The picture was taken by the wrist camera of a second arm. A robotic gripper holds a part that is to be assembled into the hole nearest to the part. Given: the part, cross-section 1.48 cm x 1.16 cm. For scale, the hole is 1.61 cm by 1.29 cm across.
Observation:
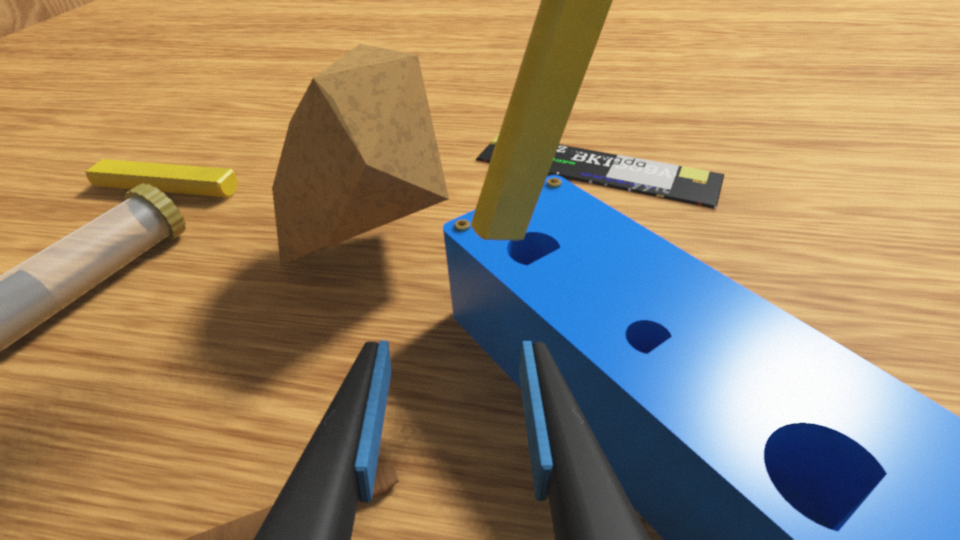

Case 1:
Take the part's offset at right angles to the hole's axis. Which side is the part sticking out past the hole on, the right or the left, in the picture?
left
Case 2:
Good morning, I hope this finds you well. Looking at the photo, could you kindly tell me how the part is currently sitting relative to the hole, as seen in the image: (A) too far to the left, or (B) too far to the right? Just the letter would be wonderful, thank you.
A
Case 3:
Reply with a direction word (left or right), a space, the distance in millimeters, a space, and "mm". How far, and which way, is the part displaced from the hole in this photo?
left 10.6 mm
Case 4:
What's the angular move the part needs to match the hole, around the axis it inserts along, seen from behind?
8 degrees counterclockwise
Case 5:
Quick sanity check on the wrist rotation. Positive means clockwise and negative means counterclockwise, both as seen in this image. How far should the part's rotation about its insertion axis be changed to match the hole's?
-8°
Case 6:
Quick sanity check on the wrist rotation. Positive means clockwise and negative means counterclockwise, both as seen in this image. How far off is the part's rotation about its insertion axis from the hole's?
8°
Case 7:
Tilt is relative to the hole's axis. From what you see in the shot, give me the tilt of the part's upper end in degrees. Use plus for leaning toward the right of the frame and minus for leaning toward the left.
18°
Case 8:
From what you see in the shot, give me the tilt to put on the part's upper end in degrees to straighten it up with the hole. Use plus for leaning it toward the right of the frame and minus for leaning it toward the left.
-18°
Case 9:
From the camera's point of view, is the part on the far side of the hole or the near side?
The near side
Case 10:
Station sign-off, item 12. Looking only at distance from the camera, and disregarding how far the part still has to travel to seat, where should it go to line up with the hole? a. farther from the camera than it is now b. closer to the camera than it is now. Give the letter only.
a
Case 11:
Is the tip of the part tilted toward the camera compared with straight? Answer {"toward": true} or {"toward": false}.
{"toward": true}
